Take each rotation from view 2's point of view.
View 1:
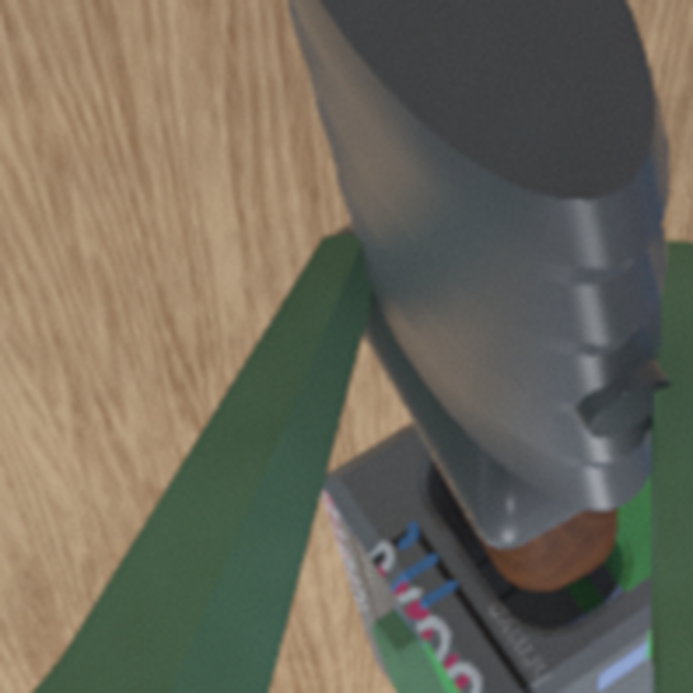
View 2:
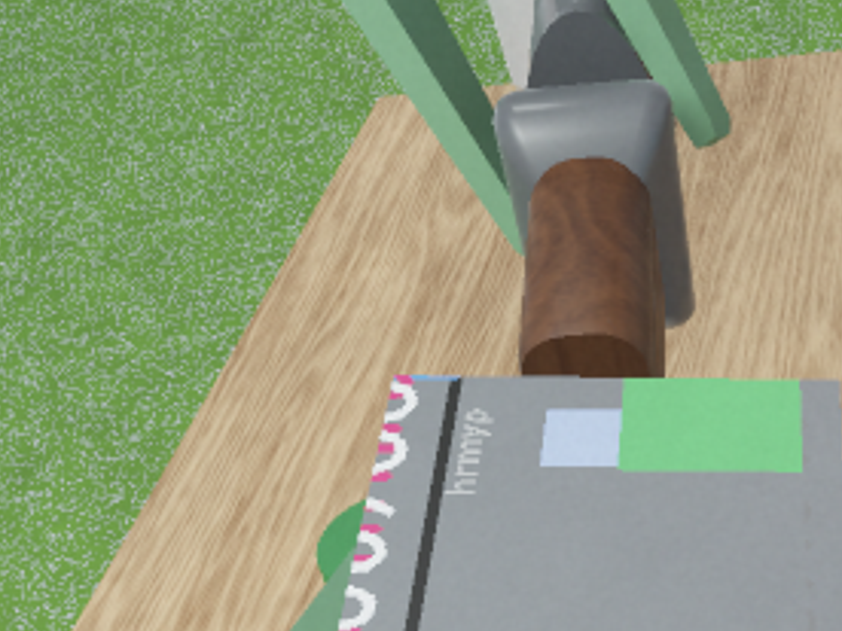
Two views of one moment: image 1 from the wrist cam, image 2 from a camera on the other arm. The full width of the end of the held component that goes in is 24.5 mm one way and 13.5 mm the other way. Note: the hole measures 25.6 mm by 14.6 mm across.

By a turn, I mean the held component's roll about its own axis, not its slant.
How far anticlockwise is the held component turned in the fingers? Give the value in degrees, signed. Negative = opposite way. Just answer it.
-32

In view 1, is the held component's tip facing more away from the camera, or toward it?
away
